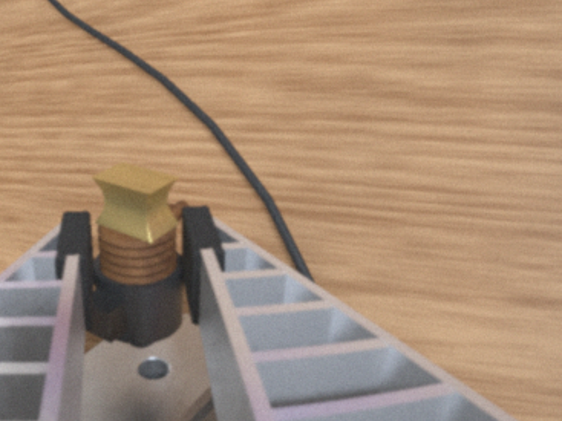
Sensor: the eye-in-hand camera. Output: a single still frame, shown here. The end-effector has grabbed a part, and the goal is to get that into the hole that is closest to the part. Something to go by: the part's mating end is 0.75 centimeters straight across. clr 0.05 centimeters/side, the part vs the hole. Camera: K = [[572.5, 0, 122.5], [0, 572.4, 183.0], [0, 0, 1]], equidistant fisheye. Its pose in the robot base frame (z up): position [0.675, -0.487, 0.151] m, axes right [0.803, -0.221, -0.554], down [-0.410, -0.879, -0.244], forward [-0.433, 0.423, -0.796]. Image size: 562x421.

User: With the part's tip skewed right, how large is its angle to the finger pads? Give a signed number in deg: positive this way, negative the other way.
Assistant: 0

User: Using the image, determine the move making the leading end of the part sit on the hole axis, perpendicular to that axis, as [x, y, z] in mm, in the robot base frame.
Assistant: [2.4, -0.2, -1.9]

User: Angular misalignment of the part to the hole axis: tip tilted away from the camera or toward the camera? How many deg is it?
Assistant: 1° away

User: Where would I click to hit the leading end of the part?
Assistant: (141, 339)

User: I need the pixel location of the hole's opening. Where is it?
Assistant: (153, 368)

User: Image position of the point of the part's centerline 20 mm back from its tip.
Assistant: (138, 274)

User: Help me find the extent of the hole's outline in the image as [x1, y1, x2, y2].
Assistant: [137, 358, 169, 378]

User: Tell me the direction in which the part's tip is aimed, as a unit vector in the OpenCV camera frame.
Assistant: [0.05, 0.92, 0.40]

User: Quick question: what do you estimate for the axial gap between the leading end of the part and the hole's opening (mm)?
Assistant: 10.6

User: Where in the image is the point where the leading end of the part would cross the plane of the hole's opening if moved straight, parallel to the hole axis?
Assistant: (142, 370)
